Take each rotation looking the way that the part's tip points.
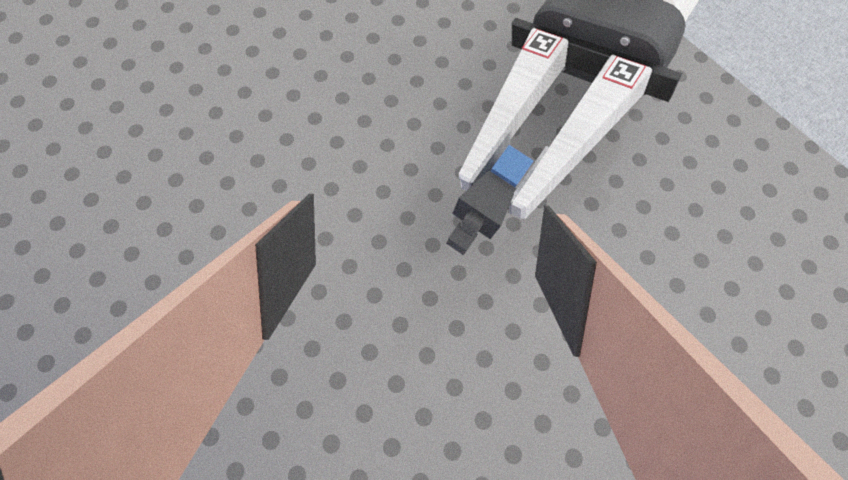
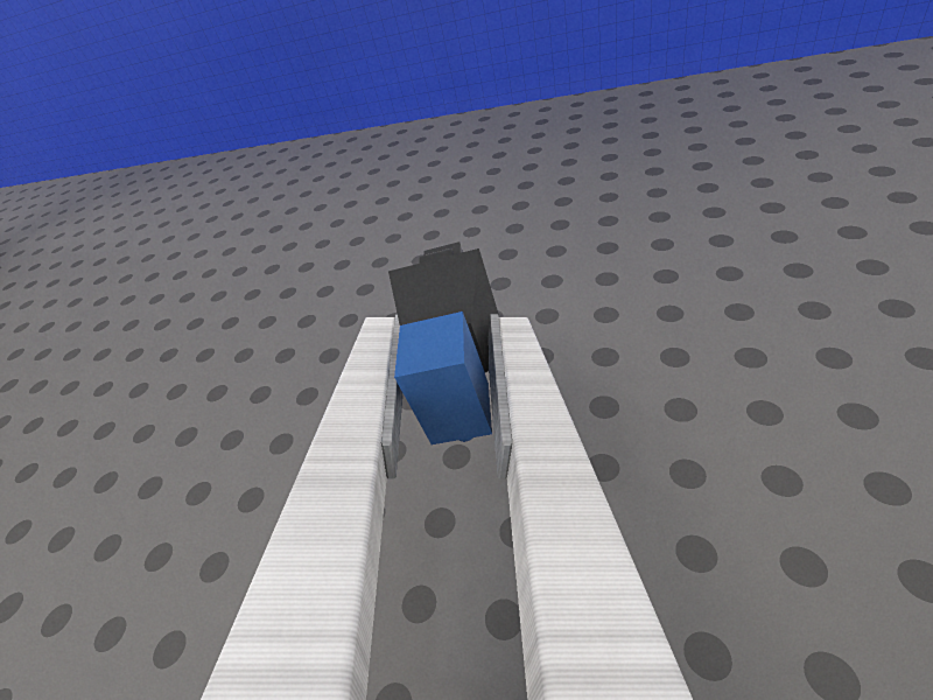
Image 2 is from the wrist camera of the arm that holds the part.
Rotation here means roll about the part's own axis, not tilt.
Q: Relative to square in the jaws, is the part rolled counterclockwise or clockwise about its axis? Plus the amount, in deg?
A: Counterclockwise, 17°

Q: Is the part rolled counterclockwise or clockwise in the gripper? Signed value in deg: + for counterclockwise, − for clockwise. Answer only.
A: 17
